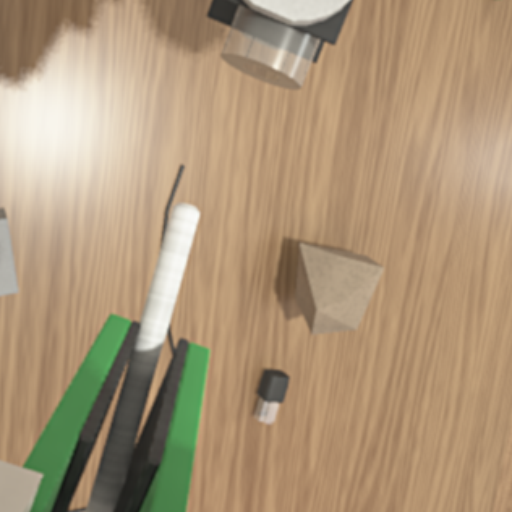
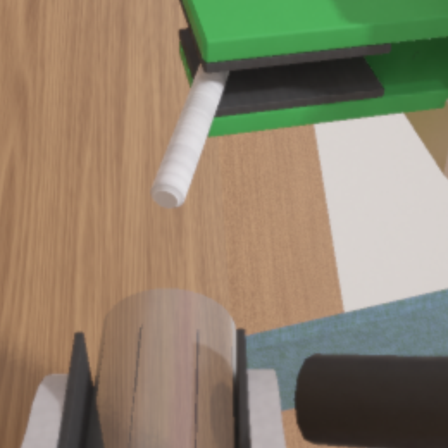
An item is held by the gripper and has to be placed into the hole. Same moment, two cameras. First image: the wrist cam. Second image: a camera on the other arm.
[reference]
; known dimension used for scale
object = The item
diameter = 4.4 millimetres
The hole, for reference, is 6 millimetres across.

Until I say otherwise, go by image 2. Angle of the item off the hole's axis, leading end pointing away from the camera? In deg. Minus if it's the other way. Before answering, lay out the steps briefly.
Leading end at [165, 199]
20 mm back along its center line: [203, 98]
If it were straight, that would be at [172, 106]
The difference has a component of 13.0 px toward the camera
At about 5.76 px/mm, that's 13.0 / 5.76 = 2.3 mm
Its rear end leans asin(2.3 / 20) = 7° that way, so its leading end points away from the camera
Final answer: +7
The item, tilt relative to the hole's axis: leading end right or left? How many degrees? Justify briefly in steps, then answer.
Leading end at [165, 199]
20 mm back along its center line: [203, 98]
If it were straight, that would be at [172, 106]
The difference has a component of 30.2 px right
At about 7.03 px/mm, that's 30.2 / 7.03 = 4.3 mm
Its rear end leans asin(4.3 / 20) = 12° that way, so its leading end points left
Final answer: Left, 12°
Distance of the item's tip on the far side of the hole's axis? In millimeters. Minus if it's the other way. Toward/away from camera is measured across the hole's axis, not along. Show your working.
Image 2: leading end at [165, 199], hole at [169, 333]
Image 1: leading end at [187, 205], hole at [260, 72]
Let g be the gap along the axis, d the offset away from image 2's camera, and s the offset to the right in image 2
s ≈ -1.3 mm
In image 2 it looks 16.3 mm out along the axis: 0.78 g - 0.63 d - 0.01 s = 16.3
In image 1 it looks -3.2 mm across the axis (right is positive): -1.0 d - 0.07 s = -3.2
Solving: g = 23.5 mm, d = 3.3 mm
Final answer: +3.3
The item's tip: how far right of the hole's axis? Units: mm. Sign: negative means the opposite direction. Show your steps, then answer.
Leading end at [165, 199], hole at [169, 333]
Gap along the axis ≈ 23.5 mm
Pushed straight in, it lands at [154, 353]
Its miss has a component of 13.4 px left
Scale that way ≈ 9.94 px/mm
Offset = 13.4 / 9.94 = 1.3 mm
Final answer: -1.3
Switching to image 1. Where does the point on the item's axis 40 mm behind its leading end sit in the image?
[115, 461]
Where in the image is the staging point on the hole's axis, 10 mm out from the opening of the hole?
[237, 133]
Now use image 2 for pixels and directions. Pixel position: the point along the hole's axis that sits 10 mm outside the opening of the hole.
[173, 260]
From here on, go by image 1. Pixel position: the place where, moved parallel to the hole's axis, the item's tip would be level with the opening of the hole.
[241, 66]
